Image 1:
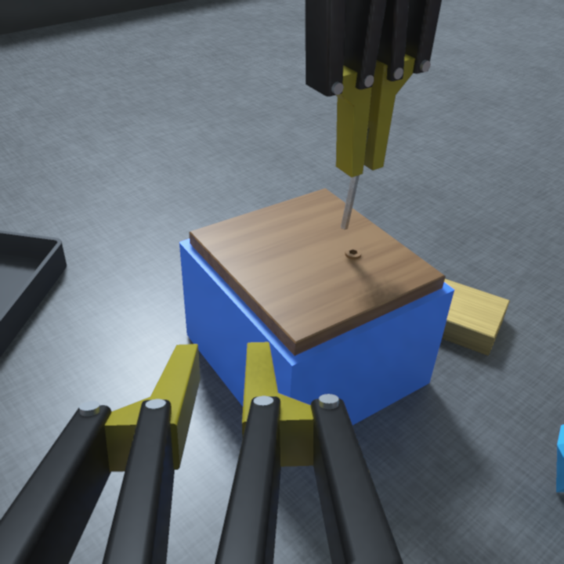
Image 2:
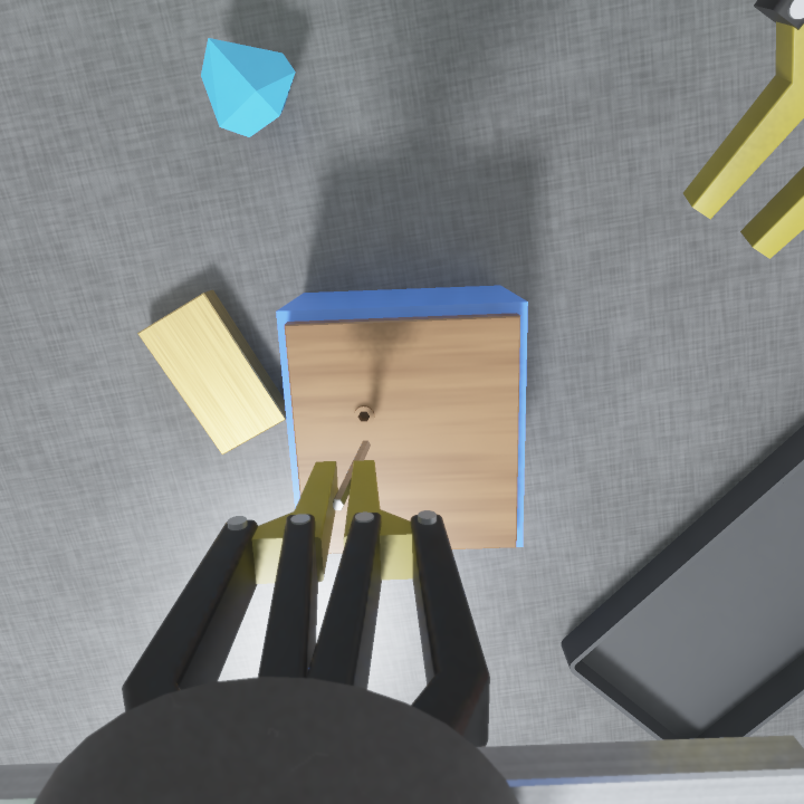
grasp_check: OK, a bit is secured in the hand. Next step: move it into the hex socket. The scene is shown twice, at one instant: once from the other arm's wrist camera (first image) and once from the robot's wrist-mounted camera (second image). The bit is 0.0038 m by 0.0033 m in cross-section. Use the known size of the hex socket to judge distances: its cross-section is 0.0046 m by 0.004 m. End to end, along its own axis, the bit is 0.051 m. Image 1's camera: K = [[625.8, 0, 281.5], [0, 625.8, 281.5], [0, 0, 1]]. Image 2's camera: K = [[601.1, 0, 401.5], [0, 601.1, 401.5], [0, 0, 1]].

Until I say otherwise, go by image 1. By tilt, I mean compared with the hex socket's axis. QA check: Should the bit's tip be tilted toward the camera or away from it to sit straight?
The tip should be tilted 3° away from the camera.
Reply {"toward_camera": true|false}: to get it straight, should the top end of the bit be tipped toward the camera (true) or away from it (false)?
{"toward_camera": true}
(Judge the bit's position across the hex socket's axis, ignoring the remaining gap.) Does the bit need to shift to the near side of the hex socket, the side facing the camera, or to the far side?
near
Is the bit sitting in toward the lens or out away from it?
out
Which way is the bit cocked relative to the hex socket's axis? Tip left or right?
Left
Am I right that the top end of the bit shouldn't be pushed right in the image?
Yes
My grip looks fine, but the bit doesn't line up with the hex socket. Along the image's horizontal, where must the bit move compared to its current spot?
To the right of it.
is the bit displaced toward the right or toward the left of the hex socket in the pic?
toward the left
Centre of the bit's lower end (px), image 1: x=344, y=228
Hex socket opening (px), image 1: x=353, y=252
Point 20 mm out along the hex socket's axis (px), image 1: x=357, y=217
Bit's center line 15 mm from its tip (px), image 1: x=350, y=200
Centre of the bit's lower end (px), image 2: x=365, y=444
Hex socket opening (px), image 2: x=363, y=416
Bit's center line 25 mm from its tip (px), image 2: x=353, y=470
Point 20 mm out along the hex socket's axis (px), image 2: x=360, y=434
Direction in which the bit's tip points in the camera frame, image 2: [0.10, -0.27, 0.96]
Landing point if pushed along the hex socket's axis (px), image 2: x=367, y=435
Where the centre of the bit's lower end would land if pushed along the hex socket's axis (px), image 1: x=342, y=244
